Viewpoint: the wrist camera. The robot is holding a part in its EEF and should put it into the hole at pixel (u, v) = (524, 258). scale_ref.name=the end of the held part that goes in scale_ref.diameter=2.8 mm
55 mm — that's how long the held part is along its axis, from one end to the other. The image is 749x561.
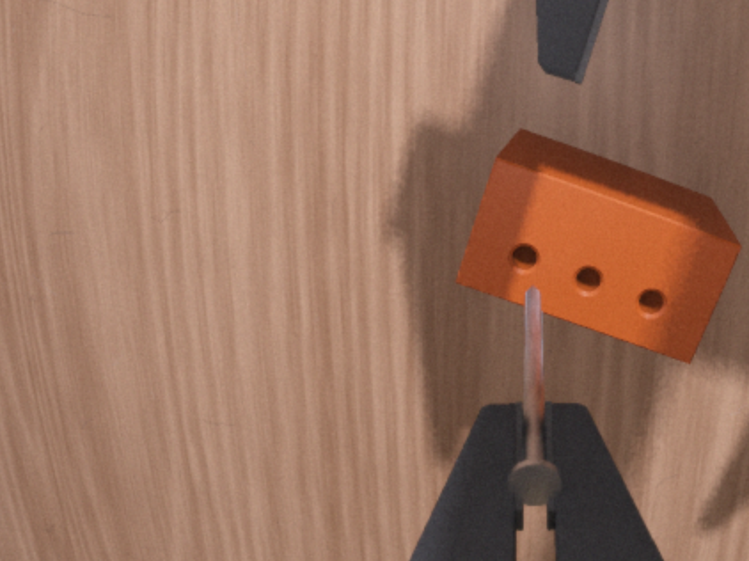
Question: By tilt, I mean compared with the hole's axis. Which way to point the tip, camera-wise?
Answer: Away from the camera.
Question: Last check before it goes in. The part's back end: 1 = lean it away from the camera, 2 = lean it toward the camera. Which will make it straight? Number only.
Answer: 2
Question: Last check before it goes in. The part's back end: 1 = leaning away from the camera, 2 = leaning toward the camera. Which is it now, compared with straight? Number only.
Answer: 1
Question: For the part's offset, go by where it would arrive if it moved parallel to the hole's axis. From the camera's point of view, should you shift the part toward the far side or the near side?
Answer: The near side
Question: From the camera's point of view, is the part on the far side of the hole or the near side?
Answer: The far side
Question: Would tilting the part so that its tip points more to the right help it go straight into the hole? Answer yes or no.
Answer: yes
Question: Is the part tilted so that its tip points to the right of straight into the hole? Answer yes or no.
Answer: no
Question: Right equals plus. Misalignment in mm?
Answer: 2.8 mm
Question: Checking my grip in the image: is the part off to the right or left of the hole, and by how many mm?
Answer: Right, 2.8 mm
